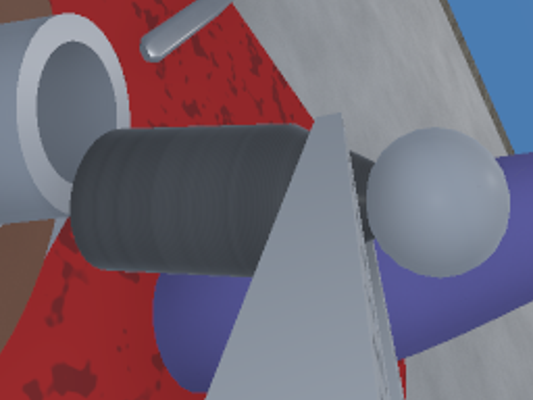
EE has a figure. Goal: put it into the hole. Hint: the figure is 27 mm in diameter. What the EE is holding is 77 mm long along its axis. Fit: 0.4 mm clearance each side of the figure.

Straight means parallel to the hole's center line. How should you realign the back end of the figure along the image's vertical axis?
Tilt it up
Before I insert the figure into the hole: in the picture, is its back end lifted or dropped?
Dropped
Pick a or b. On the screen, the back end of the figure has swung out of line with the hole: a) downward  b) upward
a
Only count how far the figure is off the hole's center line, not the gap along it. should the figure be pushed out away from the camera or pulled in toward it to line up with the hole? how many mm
pulled in toward the camera, 6.9 mm
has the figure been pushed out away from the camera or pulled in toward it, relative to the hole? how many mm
pushed out away from the camera, 6.9 mm
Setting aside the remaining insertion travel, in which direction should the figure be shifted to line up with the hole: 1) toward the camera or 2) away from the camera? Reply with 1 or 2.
1
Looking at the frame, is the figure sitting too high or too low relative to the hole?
Too low
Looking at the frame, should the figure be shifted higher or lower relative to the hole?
Higher
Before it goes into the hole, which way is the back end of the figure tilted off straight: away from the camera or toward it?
The back end is tilted 9° toward the camera.
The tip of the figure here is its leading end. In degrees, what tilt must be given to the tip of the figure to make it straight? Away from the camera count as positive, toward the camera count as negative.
-9°
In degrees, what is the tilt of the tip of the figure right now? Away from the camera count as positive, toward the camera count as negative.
+9°
